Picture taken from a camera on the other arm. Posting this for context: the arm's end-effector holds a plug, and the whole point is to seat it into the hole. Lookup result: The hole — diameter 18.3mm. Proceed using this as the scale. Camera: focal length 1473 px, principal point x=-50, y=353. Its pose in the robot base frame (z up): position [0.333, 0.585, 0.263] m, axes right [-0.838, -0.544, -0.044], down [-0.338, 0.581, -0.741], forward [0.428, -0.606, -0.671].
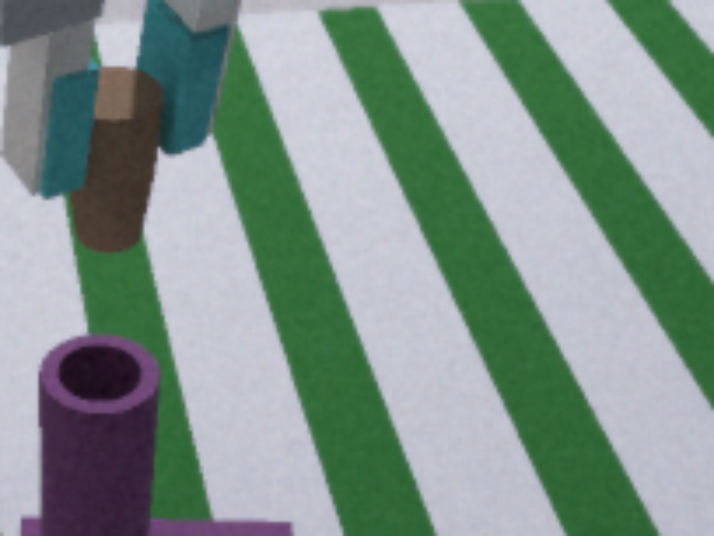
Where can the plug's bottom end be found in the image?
x=108, y=232
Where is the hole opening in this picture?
x=99, y=372
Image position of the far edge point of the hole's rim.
x=100, y=344
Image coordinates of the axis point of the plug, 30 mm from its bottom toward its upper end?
x=112, y=104
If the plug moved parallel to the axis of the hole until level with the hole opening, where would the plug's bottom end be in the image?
x=103, y=374
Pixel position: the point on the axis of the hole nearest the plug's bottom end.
x=104, y=231
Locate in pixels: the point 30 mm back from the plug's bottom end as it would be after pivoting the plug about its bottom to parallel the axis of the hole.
x=112, y=104
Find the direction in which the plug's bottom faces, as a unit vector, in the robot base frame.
[0.00, 0.00, -1.00]
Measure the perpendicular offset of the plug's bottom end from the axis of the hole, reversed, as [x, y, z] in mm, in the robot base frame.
[1.0, 0.0, 0.0]
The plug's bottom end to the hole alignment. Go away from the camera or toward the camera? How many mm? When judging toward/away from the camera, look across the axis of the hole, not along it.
away, 0.5 mm
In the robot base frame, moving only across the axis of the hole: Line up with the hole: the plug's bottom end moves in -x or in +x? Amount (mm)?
+x, 1.0 mm
